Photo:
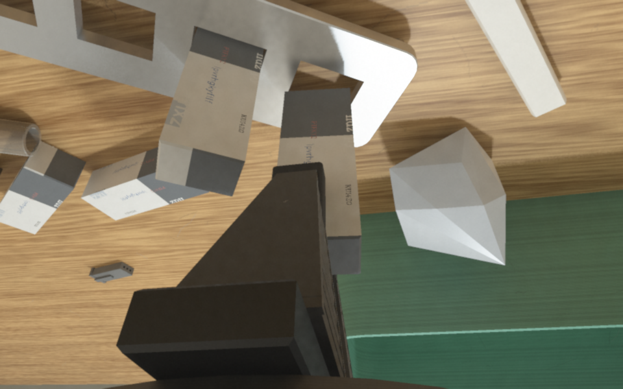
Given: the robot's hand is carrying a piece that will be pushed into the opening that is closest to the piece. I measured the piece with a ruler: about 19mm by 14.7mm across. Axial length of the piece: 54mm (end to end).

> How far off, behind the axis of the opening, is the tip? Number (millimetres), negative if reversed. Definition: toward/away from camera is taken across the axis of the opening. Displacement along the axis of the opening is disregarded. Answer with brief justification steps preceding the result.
Tip at [318, 109], opening at [323, 91]
Gap along the axis ≈ 7.5 mm
Pushed straight in, it lands at [319, 93]
Its miss has a component of 1.8 px away from the viewer
Scale that way ≈ 2.52 px/mm
Offset = 1.8 / 2.52 = 0.7 mm
Final answer: 0.7

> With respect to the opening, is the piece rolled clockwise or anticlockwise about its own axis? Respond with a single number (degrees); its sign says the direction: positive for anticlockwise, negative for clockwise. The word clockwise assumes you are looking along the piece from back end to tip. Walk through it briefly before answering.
Across its tip, its midline runs from [289, 110] to [348, 107]
Matched to the opening, that would run from [290, 100] to [345, 117]
So it's rolled about 25° anticlockwise
Final answer: 25

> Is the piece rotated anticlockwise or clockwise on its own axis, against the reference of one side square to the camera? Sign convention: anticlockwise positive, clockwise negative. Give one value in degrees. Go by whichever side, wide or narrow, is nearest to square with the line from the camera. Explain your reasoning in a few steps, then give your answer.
Across its tip, its midline runs from [289, 110] to [348, 107]
Square to the camera, that would run from [289, 109] to [348, 109]
So it's rolled about 4° anticlockwise
Final answer: 4

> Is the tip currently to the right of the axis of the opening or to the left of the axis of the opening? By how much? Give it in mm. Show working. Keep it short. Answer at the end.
Tip at [318, 109], opening at [323, 91]
Gap along the axis ≈ 7.5 mm
Pushed straight in, it lands at [319, 93]
Its miss has a component of 4.2 px to the left
Scale that way ≈ 3.18 px/mm
Offset = 4.2 / 3.18 = 1.3 mm
Final answer: 1.3 mm left

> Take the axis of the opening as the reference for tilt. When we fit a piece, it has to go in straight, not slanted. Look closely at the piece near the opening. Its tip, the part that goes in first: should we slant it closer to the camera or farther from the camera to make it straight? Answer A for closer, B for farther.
A

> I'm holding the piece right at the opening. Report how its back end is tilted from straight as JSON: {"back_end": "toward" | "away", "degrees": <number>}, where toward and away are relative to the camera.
{"back_end": "toward", "degrees": 6}

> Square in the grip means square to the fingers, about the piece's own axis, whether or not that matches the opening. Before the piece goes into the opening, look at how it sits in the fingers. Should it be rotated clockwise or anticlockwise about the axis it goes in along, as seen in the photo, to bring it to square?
It should be rotated anticlockwise.

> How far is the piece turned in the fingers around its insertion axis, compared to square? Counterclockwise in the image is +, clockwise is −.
-4°
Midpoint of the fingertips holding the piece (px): [307, 203]
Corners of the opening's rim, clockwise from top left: [300, 60], [364, 81], [343, 118], [284, 100]
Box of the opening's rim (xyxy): [284, 60, 364, 118]
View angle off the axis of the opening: 40°
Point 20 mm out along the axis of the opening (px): [322, 137]
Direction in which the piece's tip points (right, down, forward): [0.02, -0.74, 0.67]
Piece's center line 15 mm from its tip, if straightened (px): [317, 145]
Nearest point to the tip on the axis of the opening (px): [323, 107]
